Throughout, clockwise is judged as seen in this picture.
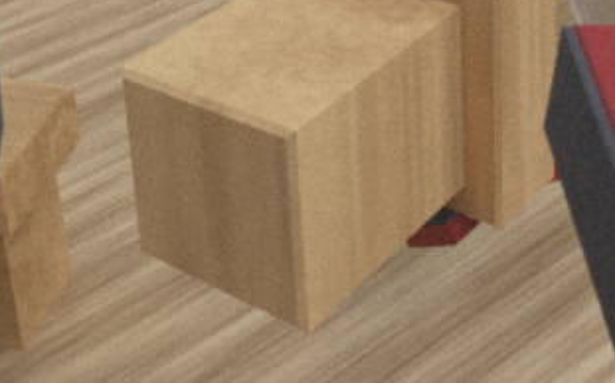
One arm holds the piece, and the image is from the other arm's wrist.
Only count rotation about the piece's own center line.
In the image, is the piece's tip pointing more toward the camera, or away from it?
toward
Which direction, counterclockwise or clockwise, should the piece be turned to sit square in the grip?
counterclockwise
